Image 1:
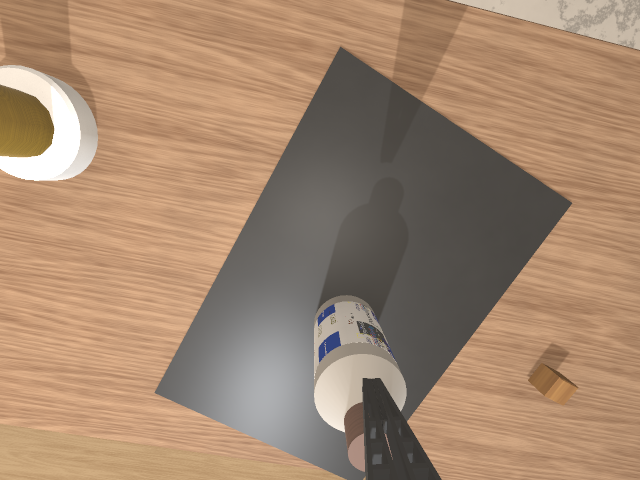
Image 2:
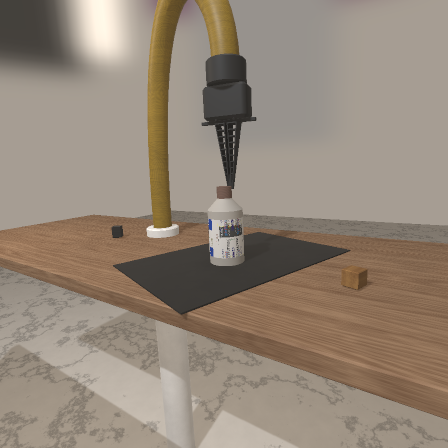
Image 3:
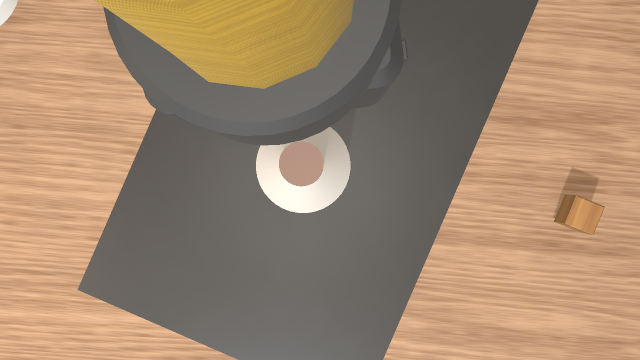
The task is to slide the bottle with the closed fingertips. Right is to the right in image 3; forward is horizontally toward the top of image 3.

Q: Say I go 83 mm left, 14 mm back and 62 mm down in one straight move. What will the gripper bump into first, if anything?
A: Nothing
